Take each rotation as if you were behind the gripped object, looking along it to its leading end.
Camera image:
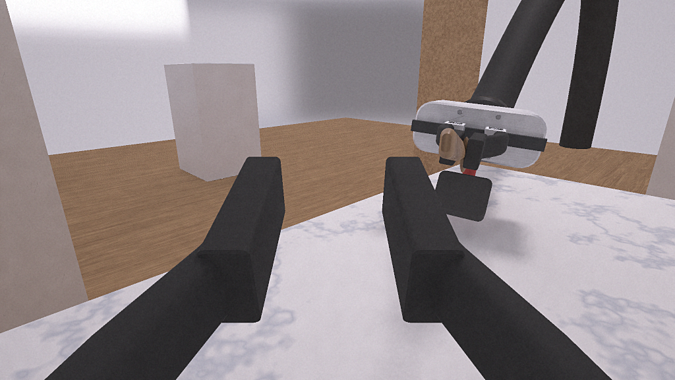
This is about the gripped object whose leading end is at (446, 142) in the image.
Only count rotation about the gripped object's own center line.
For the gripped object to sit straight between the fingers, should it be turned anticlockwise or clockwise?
anticlockwise

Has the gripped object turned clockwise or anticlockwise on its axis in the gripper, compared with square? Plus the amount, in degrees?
6° clockwise
